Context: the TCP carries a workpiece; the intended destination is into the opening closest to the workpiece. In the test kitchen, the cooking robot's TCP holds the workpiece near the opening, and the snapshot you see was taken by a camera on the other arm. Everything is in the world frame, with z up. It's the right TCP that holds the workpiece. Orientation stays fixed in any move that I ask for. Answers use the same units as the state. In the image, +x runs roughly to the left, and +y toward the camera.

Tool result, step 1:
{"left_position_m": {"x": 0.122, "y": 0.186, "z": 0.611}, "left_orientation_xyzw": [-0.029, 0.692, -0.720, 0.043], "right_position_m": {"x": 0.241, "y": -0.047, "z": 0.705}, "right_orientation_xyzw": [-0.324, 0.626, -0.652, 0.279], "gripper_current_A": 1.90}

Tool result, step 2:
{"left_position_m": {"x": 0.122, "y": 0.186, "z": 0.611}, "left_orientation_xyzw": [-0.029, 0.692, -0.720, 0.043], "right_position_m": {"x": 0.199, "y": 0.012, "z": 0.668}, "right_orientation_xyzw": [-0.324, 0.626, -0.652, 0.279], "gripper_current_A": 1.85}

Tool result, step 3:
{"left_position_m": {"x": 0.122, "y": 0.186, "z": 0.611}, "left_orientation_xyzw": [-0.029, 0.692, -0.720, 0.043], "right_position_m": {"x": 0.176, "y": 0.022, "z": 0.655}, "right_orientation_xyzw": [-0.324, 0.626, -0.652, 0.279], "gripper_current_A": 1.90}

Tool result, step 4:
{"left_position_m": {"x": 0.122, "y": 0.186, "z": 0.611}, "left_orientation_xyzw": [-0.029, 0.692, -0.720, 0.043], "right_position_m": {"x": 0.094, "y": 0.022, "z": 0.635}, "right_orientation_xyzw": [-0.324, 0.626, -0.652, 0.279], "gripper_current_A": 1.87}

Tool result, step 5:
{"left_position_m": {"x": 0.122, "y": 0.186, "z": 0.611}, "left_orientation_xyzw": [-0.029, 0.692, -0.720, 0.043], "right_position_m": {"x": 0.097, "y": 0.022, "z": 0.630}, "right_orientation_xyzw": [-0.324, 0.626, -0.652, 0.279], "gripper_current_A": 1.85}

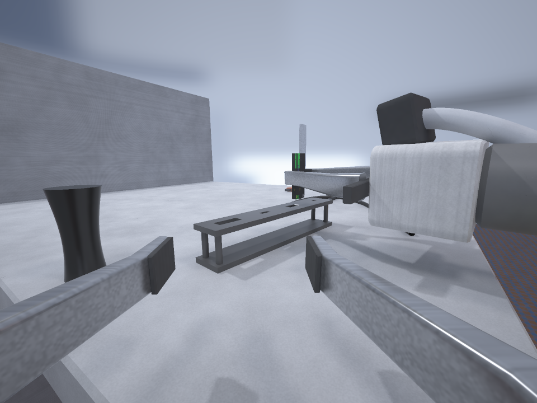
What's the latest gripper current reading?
1.85 A
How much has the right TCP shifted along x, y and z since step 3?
{"x": -0.079, "y": 0.000, "z": -0.025}
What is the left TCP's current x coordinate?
0.122
